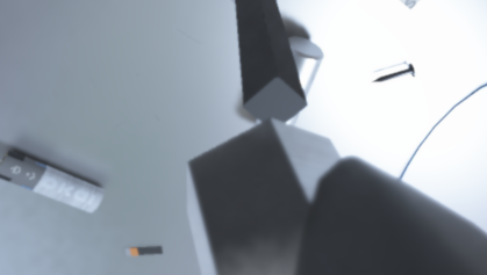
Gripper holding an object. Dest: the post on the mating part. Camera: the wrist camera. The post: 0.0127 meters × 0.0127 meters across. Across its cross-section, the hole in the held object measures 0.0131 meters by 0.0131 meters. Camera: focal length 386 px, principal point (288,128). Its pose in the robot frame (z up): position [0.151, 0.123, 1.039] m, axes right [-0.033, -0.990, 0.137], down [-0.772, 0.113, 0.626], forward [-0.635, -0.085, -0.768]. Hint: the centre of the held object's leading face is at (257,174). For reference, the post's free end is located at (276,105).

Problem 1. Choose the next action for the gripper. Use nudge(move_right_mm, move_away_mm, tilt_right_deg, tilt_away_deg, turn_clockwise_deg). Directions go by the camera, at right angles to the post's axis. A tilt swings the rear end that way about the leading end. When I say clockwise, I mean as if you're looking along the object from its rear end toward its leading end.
nudge(6.1, 8.2, -12, -10, 10)
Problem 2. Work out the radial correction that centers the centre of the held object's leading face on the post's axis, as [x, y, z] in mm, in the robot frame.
[-7.9, -6.5, 0.0]
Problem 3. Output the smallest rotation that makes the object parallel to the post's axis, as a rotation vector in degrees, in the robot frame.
[-13, 10, 0]
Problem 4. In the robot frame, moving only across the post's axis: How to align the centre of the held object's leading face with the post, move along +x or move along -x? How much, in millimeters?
7.9 mm -x
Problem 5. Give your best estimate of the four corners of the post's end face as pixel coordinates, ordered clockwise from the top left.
(241,106), (277,76), (309,104), (274,132)
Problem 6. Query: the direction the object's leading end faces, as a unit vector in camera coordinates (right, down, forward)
[-0.35, -0.71, 0.61]
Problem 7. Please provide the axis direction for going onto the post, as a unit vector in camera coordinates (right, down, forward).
[-0.14, -0.63, 0.77]
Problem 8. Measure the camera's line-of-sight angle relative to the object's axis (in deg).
56
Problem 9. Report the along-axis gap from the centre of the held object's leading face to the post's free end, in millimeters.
31.7
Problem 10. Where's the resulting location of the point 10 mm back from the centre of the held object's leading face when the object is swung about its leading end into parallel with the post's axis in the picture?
(262,217)
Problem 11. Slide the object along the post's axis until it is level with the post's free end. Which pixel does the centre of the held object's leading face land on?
(248,82)
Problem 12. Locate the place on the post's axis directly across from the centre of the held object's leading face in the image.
(293,197)
